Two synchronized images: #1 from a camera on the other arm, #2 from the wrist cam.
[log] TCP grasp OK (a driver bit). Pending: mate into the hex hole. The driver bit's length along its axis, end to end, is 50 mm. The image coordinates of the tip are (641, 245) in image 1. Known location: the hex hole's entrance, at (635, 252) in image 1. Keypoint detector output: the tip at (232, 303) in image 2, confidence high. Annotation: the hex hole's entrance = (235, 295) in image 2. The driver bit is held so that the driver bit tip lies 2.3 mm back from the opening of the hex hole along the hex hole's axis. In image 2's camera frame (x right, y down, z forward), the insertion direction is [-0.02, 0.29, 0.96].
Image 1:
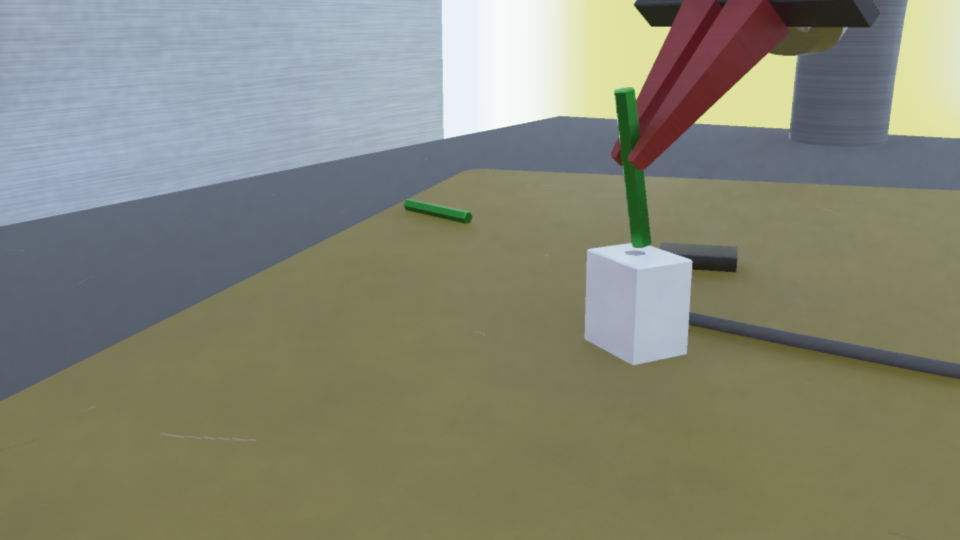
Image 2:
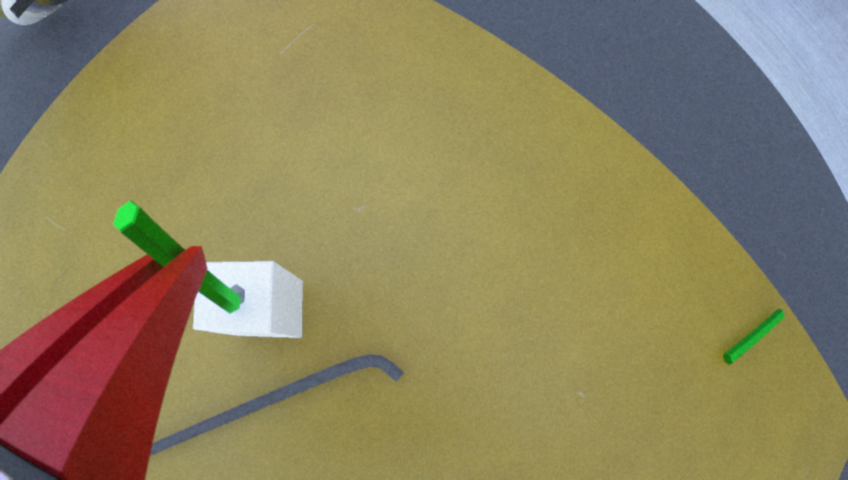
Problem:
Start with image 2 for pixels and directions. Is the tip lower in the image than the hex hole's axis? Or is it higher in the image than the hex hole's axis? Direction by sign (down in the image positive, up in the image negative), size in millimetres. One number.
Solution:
2
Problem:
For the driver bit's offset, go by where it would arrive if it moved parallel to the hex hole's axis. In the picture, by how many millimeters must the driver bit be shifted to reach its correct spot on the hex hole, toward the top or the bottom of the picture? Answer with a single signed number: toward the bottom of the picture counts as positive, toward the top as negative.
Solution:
-2 mm
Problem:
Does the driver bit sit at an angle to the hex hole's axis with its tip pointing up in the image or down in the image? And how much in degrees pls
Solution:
10.0° down
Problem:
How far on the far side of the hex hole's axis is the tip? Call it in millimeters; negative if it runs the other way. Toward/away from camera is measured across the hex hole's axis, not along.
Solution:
-1
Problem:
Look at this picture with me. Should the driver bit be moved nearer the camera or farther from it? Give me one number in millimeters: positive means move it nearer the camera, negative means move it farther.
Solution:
-1 mm
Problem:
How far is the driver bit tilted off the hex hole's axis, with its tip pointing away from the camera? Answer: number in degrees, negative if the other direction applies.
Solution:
-2.4
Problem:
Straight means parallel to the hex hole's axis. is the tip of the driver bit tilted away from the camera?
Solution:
no
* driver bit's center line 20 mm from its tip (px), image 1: (634, 184)
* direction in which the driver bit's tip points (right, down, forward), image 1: [0.17, 0.93, 0.34]
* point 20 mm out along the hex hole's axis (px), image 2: (200, 282)
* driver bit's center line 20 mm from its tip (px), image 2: (197, 277)
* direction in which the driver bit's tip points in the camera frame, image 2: [-0.02, 0.46, 0.89]
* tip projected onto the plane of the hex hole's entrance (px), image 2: (235, 304)
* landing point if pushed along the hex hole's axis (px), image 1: (641, 251)
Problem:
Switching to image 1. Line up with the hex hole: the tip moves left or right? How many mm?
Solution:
2 mm left
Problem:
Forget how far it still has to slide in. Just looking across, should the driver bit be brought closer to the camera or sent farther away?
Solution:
closer
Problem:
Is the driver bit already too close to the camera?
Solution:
No
